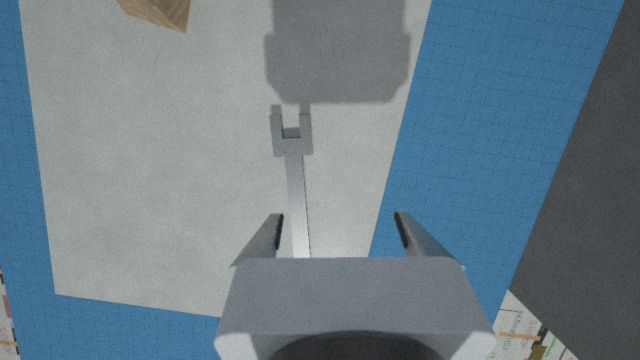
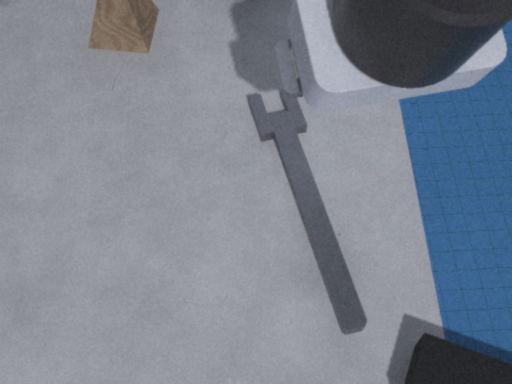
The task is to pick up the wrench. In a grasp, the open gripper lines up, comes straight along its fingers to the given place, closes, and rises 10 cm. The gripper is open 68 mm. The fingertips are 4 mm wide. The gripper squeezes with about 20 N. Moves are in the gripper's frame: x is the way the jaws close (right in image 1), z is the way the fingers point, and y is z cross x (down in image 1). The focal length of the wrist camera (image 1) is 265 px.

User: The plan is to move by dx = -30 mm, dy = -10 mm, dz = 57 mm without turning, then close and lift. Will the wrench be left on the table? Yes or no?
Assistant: Yes
